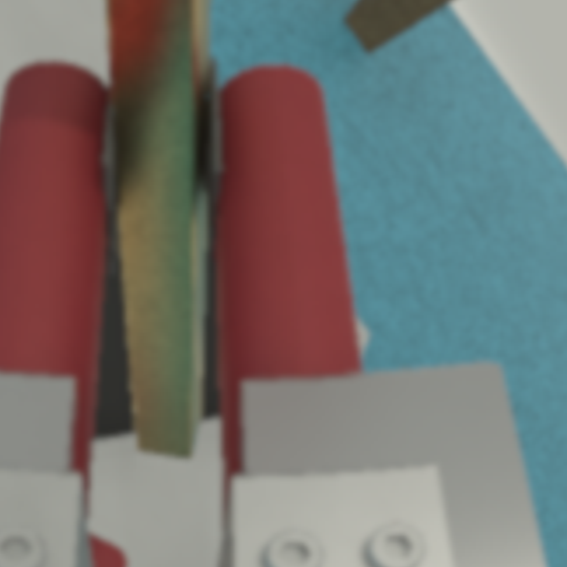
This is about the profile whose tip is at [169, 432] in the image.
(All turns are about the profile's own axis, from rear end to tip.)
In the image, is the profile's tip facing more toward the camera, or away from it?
away
